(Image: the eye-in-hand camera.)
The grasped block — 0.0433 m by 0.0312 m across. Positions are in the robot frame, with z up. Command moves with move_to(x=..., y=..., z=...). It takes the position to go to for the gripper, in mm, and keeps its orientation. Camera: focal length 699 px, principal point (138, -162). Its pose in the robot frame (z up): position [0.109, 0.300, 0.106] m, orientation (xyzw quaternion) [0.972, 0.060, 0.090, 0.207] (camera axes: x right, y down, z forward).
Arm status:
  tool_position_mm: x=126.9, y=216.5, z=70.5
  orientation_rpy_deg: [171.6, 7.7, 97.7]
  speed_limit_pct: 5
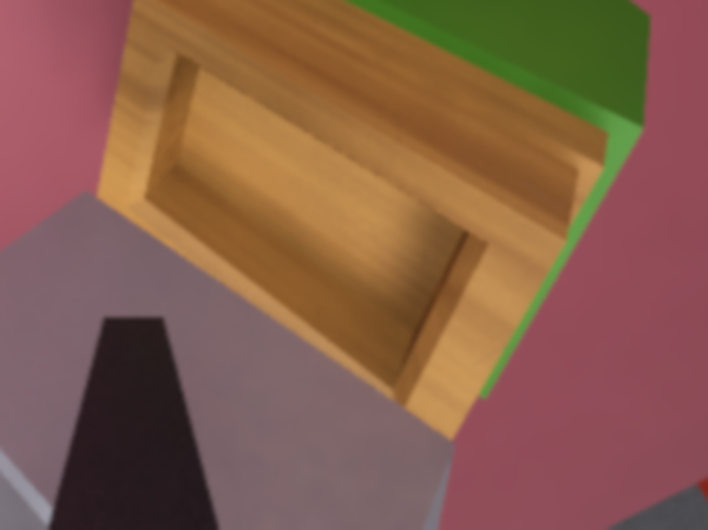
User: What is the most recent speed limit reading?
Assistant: 5%
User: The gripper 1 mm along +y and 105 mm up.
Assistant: move_to(x=126.9, y=217.5, z=175.5)
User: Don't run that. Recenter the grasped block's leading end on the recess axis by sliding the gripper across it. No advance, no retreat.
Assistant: move_to(x=121.8, y=213.2, z=65.3)
